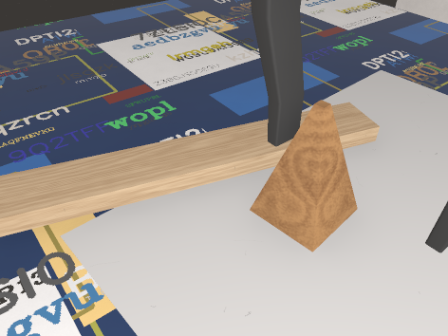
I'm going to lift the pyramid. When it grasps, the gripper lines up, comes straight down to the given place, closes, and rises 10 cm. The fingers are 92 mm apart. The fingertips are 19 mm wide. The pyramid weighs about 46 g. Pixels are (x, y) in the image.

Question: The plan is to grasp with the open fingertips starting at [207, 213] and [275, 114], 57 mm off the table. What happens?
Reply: The fingers miss it, and close on air.
